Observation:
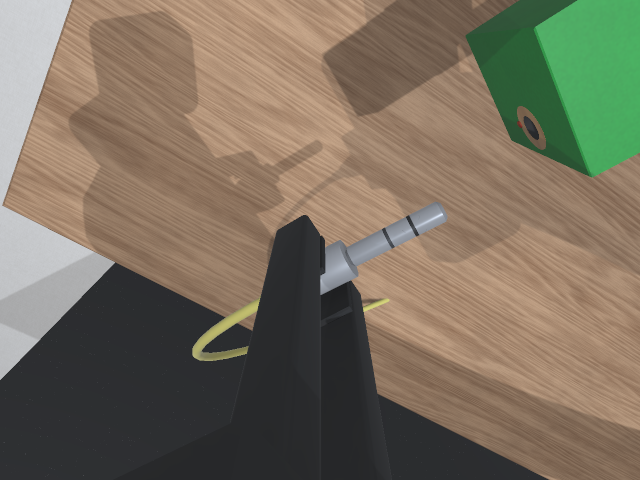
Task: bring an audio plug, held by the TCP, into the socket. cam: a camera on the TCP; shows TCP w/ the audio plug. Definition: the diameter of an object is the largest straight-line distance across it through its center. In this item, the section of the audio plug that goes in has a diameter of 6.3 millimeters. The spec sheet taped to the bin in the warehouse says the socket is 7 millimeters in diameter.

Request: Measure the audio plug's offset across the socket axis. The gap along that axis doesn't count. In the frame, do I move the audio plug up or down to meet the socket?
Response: up

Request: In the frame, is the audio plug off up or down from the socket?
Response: down

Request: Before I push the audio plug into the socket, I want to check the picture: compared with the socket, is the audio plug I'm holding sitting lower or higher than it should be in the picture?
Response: lower

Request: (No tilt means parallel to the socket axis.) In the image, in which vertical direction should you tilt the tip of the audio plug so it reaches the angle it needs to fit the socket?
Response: Up

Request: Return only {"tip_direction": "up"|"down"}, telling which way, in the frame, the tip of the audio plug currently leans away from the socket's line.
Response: {"tip_direction": "down"}

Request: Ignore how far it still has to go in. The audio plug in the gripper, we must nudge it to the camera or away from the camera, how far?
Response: To the camera, 3.0 mm.

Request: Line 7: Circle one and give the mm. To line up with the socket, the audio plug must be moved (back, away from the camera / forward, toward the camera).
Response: Forward, toward the camera, 3.0 mm
